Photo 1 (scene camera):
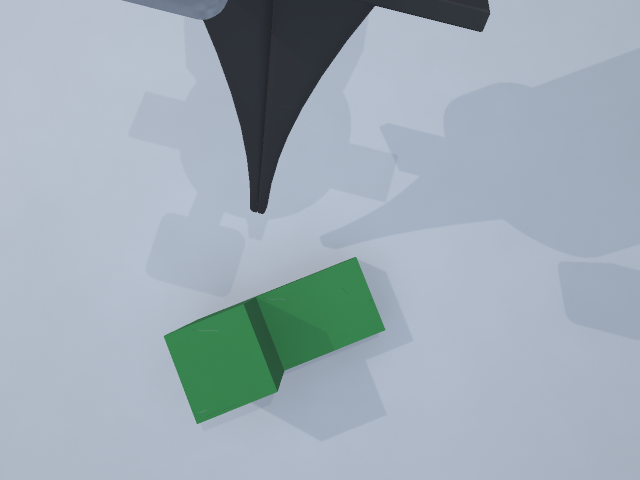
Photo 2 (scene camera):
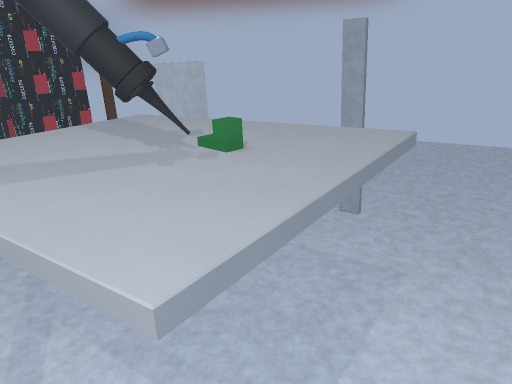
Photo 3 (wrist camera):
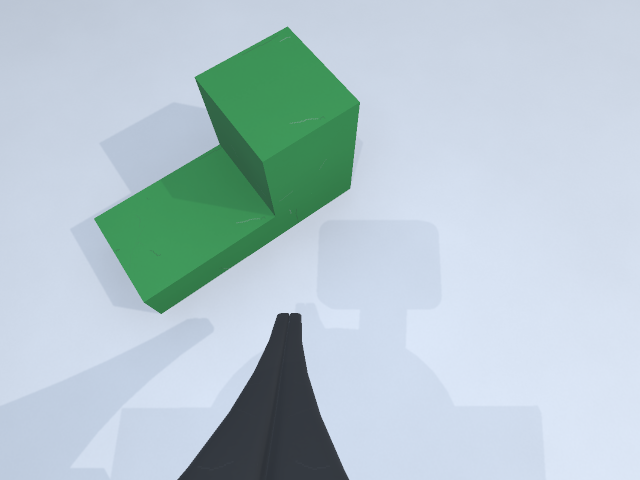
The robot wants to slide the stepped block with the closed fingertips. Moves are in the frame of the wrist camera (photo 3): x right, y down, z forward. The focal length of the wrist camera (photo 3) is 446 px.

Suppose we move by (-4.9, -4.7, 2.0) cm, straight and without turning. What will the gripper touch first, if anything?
Nothing

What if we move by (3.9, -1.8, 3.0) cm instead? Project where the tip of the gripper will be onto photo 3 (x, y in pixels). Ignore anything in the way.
(402, 255)
